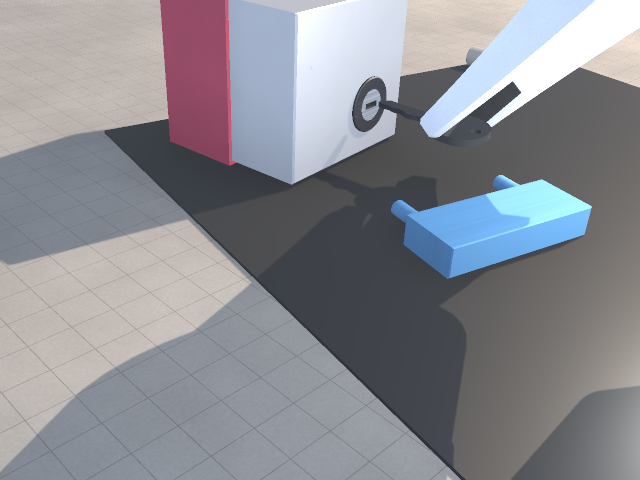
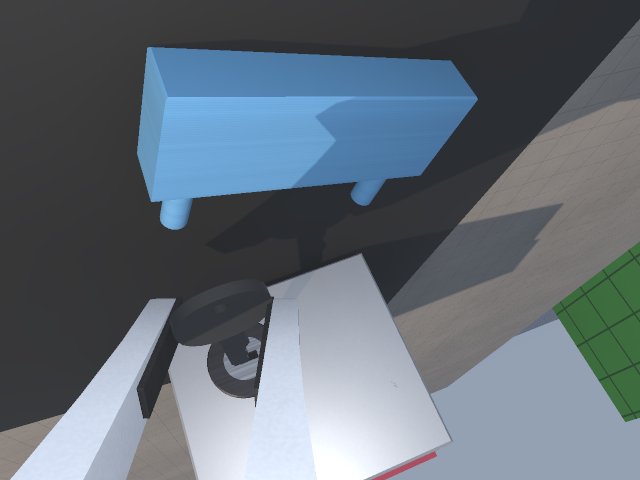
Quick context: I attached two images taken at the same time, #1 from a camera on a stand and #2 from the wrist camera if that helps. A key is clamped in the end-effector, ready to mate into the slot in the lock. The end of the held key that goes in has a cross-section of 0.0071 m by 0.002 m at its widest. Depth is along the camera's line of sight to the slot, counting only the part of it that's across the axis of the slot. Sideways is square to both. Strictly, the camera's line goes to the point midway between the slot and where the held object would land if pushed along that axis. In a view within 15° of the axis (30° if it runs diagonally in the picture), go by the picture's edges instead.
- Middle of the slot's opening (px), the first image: (371, 104)
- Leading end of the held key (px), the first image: (380, 103)
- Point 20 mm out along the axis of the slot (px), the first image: (412, 117)
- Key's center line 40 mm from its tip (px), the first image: (466, 132)
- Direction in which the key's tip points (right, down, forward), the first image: [-0.78, -0.37, 0.51]
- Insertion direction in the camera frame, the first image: [-0.78, -0.35, 0.52]
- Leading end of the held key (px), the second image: (243, 359)
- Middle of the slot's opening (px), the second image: (245, 357)
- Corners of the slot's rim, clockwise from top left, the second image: (232, 358), (256, 349), (258, 357), (234, 366)
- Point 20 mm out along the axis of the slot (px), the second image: (236, 338)
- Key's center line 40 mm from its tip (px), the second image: (220, 309)
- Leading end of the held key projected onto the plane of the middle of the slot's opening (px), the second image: (245, 363)
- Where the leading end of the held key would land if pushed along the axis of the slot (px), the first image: (372, 101)
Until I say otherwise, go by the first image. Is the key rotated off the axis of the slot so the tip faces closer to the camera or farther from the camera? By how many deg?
Closer, 1°
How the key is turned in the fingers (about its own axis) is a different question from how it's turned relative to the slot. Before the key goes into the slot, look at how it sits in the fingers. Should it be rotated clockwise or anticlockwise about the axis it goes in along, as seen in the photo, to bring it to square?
It should be rotated clockwise.
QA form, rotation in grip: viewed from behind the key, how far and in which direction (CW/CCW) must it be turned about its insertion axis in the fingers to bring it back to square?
24° CW
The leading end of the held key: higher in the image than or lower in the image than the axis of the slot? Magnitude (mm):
Higher, 2 mm
